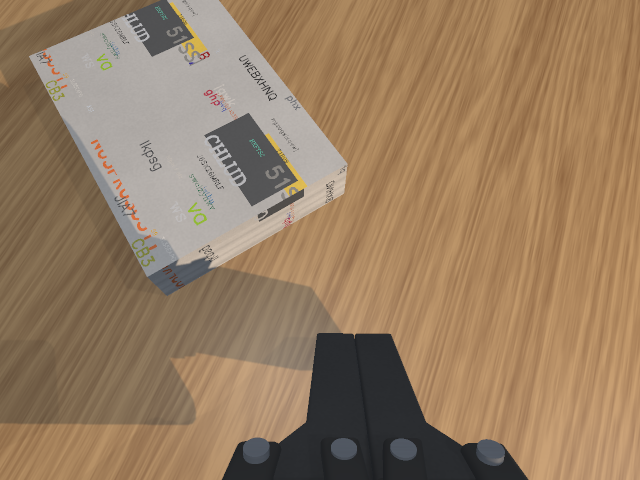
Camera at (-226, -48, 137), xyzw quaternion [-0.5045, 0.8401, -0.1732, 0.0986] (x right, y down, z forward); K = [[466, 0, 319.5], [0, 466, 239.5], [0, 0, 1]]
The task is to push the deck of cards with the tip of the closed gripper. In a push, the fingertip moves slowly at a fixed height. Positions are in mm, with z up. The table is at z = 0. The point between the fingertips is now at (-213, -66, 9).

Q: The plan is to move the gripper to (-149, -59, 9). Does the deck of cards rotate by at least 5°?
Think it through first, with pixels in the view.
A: The push goes from (353, 359) to (230, 184).
In the view, it goes mostly up.
The center of mass is at (187, 125).
The push's line passes through the center of mass.
Pushing up, through the center of mass, slides it with almost no turn.
Answer: No
